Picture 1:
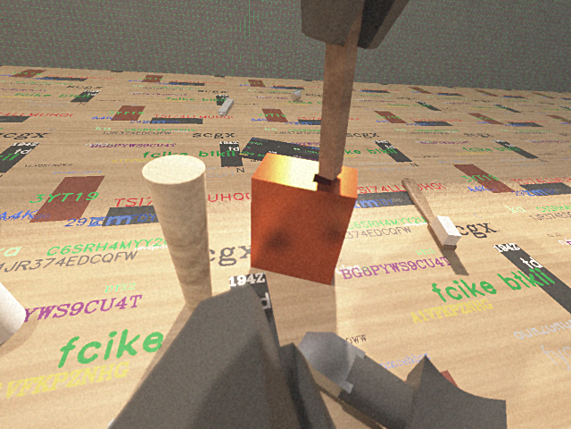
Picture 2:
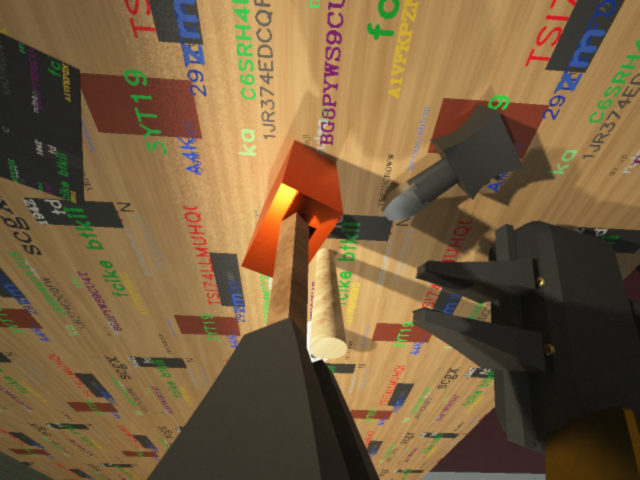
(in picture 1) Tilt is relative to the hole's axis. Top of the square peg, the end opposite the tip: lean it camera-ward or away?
Away
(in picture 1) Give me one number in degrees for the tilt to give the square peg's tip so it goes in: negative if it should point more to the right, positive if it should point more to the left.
+6°
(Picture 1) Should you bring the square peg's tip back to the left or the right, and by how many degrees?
The left, 6°
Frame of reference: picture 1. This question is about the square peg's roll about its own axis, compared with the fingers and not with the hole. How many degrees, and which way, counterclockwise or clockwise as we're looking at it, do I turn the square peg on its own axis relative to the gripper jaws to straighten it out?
11 degrees clockwise
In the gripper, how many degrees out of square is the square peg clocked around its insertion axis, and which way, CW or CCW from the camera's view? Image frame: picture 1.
11° CCW
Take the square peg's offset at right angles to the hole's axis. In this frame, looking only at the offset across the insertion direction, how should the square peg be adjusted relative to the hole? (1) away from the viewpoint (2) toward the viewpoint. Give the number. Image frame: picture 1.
2
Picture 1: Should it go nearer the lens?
Yes
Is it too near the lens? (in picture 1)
No
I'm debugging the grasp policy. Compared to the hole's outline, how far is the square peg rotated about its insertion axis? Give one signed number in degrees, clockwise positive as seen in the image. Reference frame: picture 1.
25°
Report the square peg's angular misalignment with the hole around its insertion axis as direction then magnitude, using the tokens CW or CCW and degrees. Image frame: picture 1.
CW 25
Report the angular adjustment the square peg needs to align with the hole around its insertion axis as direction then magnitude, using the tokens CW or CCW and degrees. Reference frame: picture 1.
CCW 25
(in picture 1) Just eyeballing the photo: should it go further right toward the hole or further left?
It should go further left.
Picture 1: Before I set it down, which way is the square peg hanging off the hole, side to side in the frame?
Right
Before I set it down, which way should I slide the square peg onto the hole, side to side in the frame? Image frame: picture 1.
Left
